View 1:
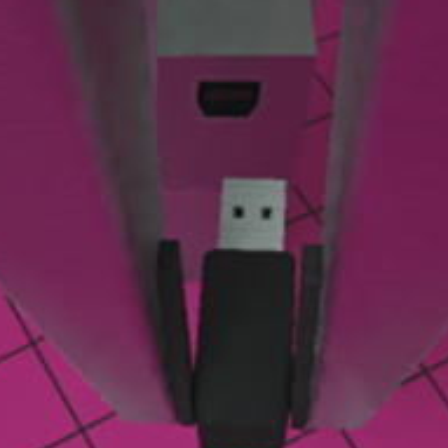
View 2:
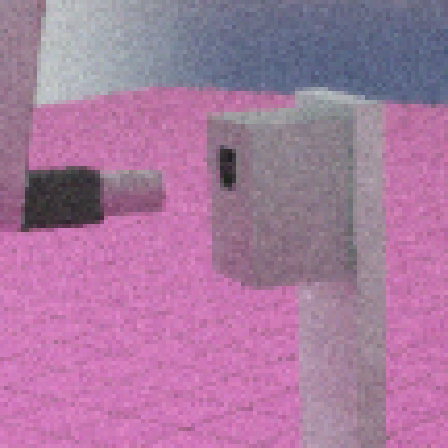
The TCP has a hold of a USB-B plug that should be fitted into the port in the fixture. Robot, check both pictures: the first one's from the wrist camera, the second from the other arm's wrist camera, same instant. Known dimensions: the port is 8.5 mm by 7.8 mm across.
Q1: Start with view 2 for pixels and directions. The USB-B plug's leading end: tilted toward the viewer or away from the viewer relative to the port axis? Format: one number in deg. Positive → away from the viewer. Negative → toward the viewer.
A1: -5.9

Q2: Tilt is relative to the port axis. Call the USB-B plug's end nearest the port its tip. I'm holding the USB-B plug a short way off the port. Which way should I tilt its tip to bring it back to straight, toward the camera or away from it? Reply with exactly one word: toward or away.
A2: away

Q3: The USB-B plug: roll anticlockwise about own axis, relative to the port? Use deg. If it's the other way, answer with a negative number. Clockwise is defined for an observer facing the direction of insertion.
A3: +3.8

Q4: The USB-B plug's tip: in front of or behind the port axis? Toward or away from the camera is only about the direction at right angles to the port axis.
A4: in front

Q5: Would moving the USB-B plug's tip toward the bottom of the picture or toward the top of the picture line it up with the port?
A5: up
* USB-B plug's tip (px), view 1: [254, 194]
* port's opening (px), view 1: [228, 99]
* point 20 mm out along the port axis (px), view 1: [234, 216]
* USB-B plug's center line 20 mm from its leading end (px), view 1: [246, 324]
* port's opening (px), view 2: [227, 168]
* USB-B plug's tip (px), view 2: [159, 190]
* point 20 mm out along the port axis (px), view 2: [126, 177]
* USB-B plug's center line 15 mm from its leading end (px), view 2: [79, 196]
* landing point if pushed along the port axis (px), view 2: [234, 183]
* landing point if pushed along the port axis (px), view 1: [248, 110]

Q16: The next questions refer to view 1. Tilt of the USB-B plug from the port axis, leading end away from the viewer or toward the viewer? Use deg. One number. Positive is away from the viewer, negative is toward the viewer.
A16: +0.7
